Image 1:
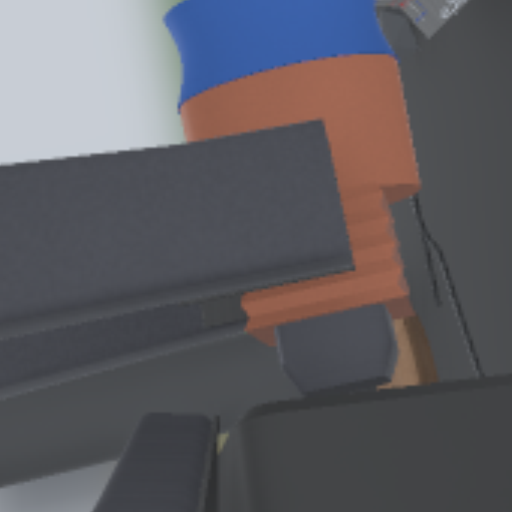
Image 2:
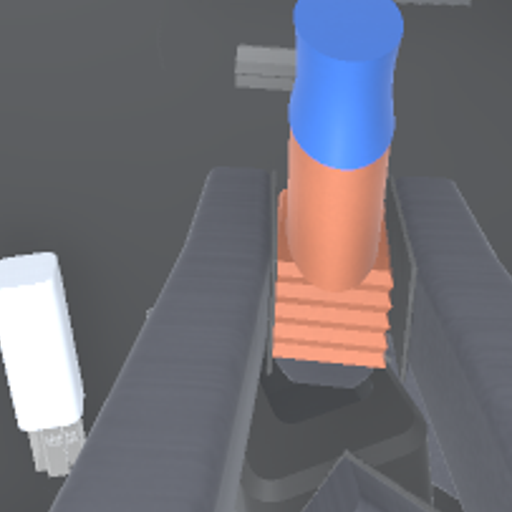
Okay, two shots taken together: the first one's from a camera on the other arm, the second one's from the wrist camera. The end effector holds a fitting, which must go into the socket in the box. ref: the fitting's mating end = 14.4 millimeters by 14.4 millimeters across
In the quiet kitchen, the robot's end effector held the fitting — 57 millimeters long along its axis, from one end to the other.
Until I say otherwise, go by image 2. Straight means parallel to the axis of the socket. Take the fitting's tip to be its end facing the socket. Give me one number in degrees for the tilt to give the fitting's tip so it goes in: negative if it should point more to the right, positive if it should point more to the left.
-9.3°
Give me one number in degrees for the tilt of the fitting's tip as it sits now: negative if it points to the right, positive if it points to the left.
+9.3°
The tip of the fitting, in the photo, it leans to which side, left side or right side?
left
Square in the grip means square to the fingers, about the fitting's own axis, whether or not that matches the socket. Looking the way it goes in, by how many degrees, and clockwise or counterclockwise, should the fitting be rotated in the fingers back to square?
It should be rotated 3.8° counterclockwise back to square.
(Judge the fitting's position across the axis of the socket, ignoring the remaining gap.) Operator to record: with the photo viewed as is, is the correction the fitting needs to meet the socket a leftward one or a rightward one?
Leftward
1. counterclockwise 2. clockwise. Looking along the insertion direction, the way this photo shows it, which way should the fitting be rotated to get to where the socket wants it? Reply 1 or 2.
1
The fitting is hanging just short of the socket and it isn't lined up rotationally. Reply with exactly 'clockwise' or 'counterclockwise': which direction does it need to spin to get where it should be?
counterclockwise
